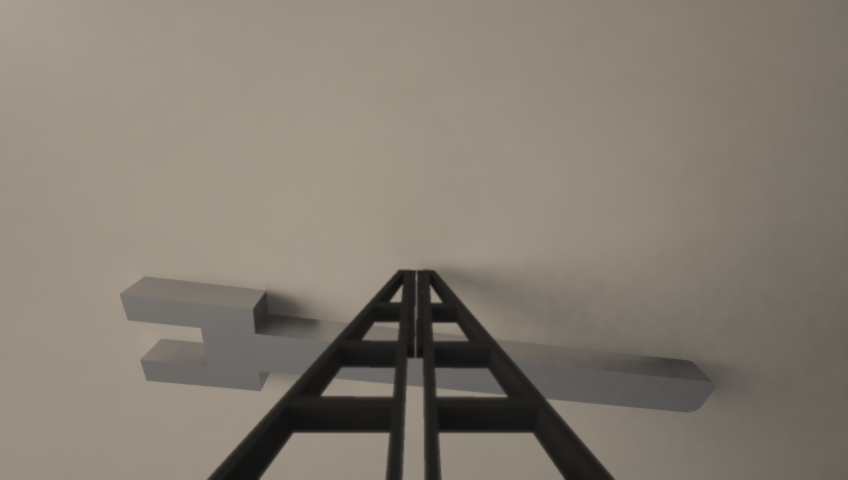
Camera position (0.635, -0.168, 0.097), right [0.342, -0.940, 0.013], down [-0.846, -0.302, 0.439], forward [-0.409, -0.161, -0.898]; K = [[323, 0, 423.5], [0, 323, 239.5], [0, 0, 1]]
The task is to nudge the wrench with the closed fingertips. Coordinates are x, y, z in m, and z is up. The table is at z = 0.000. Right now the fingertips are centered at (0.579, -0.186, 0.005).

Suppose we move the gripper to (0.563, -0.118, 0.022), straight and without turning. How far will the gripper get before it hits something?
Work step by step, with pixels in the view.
Path of the gripper's tip: (416, 275) to (160, 283)
Height above the table: 0.005 m to 0.022 m
Nothing is in the way.
Answer: All the way

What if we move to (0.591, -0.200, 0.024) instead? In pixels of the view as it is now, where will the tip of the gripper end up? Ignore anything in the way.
(476, 295)
